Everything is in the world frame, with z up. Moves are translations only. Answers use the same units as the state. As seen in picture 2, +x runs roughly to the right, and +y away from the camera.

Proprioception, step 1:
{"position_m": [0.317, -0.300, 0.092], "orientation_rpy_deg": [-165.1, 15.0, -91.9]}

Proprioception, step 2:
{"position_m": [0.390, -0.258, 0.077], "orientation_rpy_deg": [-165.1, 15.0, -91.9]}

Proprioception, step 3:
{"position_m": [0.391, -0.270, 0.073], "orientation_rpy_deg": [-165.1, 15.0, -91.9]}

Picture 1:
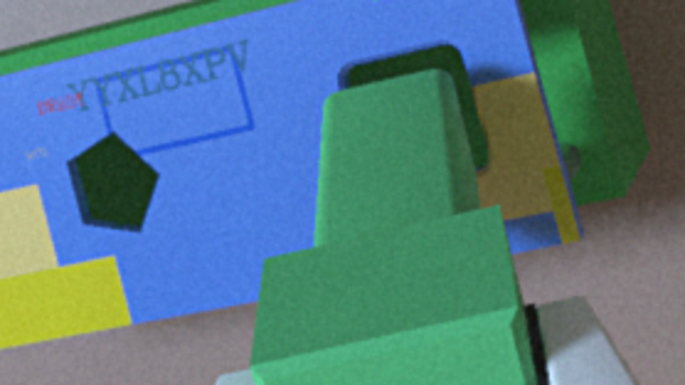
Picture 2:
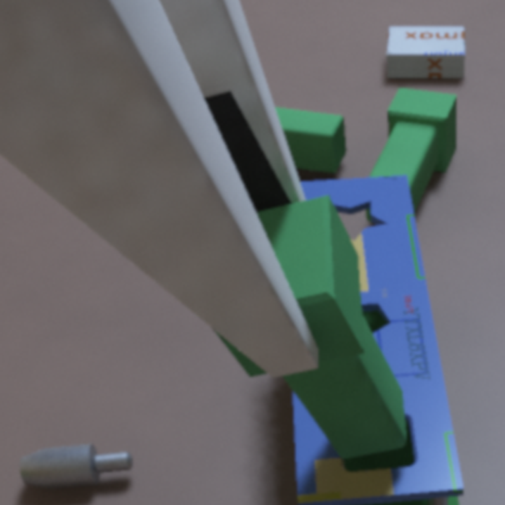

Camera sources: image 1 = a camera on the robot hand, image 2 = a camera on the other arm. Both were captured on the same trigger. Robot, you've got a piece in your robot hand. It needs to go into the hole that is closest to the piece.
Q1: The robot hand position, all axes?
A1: [0.391, -0.270, 0.073]
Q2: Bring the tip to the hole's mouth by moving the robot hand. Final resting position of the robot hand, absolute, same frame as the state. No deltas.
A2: [0.392, -0.271, 0.067]
